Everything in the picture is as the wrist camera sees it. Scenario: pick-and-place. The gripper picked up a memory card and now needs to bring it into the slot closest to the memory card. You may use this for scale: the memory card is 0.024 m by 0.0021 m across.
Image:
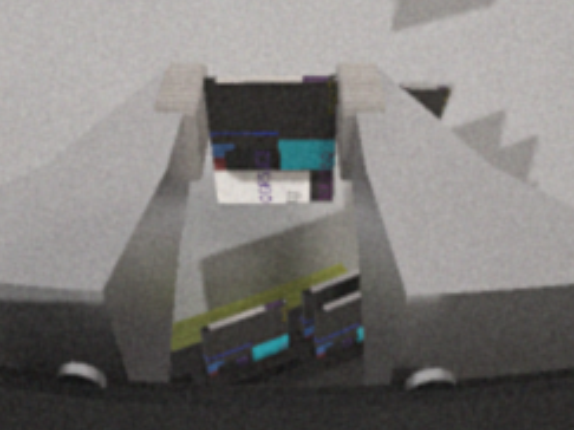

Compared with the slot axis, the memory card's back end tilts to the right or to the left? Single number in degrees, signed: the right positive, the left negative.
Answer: -1
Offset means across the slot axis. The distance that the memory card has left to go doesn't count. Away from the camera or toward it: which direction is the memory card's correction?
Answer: Toward the camera.
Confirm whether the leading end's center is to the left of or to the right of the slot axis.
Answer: Right
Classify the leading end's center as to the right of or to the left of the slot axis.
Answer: Right
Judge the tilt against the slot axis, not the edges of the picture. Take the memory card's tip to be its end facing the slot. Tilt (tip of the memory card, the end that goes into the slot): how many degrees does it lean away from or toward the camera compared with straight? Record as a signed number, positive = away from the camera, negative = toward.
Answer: 7°
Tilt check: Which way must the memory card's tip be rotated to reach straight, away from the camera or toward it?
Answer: The tip must be rotated 7° toward the camera.
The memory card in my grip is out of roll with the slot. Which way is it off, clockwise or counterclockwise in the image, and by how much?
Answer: Clockwise, by 27°.
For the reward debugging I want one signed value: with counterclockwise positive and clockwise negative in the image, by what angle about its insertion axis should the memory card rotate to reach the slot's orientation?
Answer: 27°
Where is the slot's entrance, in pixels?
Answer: (259, 376)
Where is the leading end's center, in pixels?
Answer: (275, 199)
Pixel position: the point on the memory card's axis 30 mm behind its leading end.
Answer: (270, 87)
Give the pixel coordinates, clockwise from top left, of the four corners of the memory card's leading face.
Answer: (219, 196), (332, 195), (333, 202), (218, 203)
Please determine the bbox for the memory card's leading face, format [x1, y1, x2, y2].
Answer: [218, 195, 333, 203]
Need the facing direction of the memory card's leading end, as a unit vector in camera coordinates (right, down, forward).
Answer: [0.02, 0.80, 0.60]
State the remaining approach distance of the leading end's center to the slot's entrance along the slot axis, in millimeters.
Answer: 63.3 mm
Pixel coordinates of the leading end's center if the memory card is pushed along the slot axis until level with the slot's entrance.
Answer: (281, 369)
